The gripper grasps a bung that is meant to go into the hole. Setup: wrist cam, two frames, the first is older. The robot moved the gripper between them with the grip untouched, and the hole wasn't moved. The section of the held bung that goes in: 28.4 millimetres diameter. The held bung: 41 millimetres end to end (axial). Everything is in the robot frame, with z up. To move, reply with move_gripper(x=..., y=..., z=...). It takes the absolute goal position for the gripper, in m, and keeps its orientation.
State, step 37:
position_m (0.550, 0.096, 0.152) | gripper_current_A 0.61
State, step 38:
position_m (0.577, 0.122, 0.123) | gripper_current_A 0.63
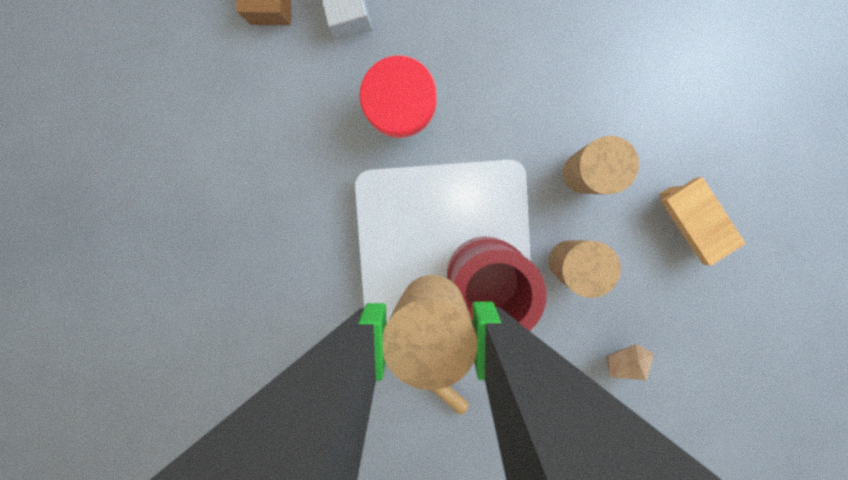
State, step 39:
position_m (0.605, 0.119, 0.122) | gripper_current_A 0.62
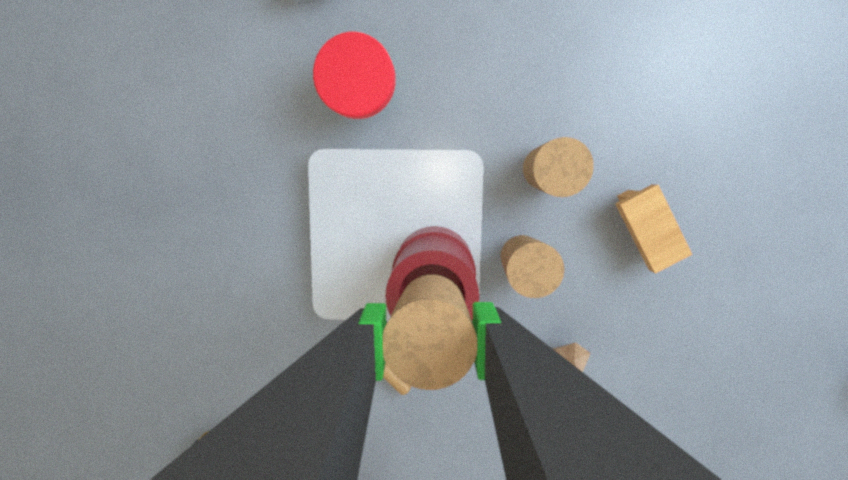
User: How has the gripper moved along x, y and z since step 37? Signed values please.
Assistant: (0.055, 0.023, -0.030)
